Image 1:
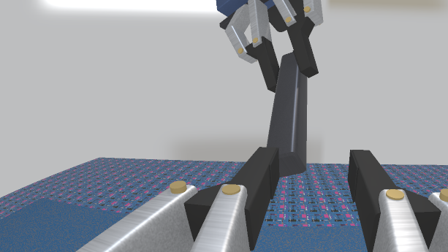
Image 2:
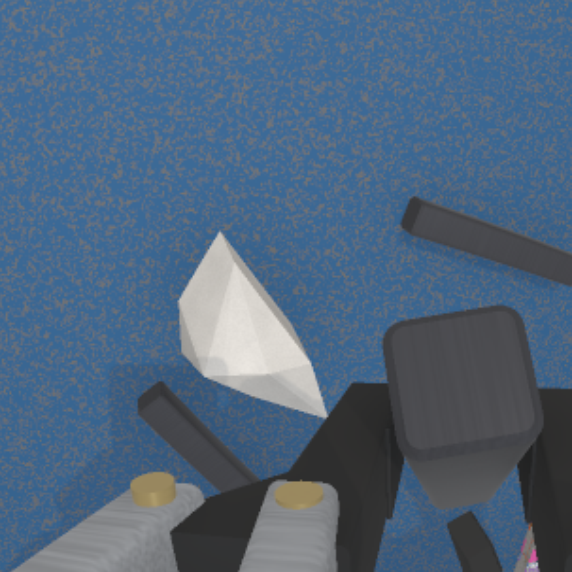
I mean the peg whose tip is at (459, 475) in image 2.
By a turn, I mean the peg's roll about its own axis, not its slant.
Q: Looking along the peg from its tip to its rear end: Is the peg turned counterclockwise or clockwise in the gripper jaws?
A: Clockwise
